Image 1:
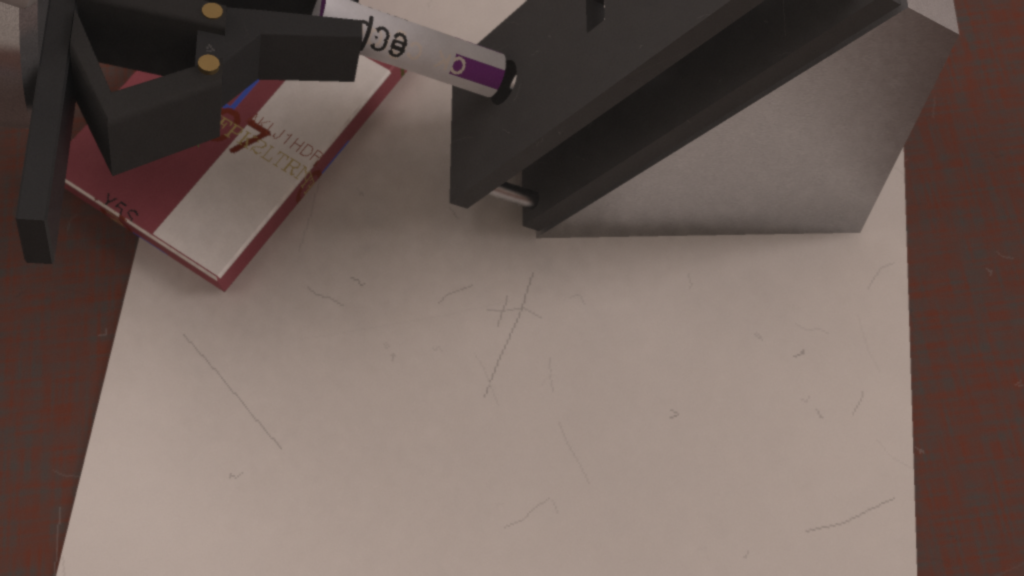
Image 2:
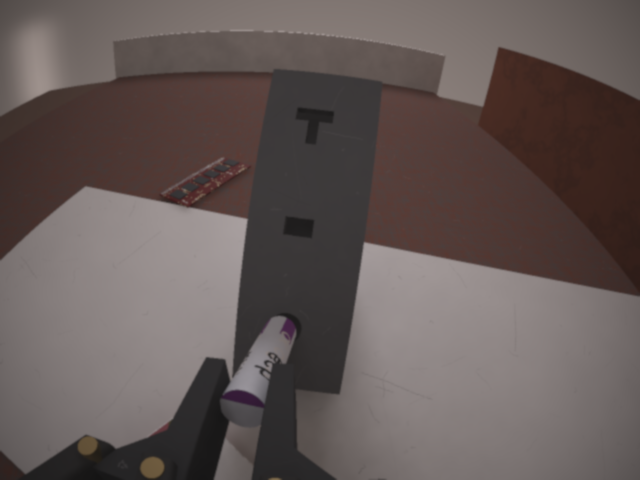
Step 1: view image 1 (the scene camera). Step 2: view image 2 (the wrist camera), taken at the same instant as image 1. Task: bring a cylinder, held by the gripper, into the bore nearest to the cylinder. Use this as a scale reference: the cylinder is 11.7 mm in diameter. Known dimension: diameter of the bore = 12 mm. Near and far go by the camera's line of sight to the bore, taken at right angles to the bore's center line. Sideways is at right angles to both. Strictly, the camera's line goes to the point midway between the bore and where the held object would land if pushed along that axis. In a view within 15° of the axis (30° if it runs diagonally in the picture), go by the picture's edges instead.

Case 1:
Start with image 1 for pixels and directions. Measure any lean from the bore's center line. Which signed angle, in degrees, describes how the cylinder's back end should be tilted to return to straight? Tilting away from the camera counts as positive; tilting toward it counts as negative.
-7°
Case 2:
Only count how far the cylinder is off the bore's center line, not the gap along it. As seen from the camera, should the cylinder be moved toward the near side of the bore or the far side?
near
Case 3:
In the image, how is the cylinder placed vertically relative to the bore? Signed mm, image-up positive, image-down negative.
+0.9 mm
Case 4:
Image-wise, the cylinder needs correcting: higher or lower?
Lower
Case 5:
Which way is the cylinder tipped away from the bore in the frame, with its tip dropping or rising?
rising
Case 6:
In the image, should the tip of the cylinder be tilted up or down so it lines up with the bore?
down
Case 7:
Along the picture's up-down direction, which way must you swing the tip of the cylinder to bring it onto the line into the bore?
Downward
